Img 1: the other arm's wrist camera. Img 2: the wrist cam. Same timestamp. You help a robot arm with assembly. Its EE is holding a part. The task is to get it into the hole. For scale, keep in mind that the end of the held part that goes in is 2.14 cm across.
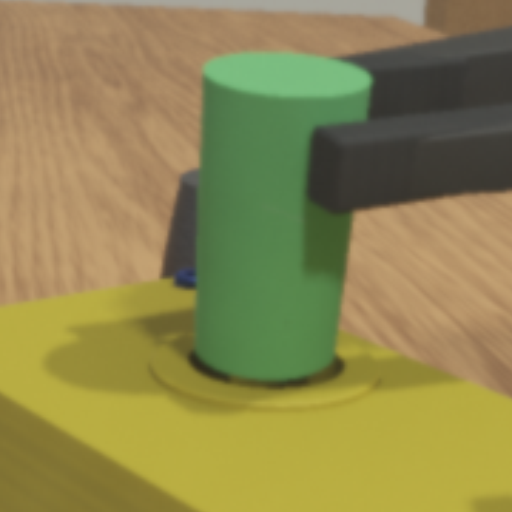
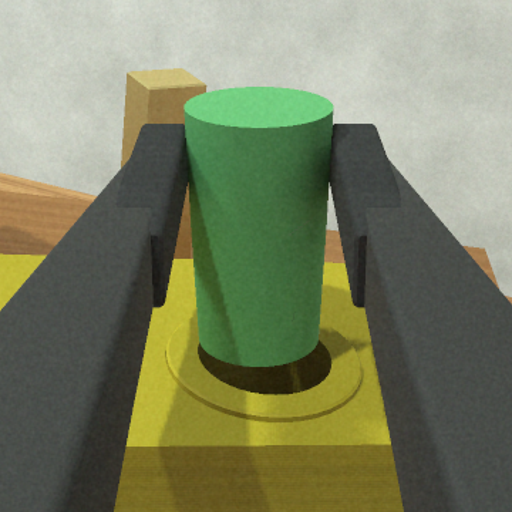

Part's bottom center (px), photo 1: [265, 346]
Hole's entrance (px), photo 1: [266, 361]
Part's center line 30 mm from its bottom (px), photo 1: [282, 139]
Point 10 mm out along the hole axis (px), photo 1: [271, 290]
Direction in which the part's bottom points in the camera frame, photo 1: [-0.09, 0.98, 0.15]
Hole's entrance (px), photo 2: [264, 354]
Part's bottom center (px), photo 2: [258, 335]
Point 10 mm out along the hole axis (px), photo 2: [271, 301]
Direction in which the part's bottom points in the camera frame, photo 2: [0.00, 0.95, 0.31]
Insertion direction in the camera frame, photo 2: [-0.11, 0.92, 0.37]
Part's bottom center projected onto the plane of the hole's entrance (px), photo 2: [257, 349]
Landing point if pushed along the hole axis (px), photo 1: [263, 365]
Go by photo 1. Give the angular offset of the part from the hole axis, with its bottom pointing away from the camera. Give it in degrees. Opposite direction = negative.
7
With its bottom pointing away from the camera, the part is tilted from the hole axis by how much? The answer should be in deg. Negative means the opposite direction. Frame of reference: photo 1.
7
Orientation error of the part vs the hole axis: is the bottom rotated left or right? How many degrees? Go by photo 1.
Left, 1°
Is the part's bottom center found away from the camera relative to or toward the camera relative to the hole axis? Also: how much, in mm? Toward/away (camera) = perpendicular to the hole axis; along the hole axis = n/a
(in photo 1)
Toward, 1.8 mm
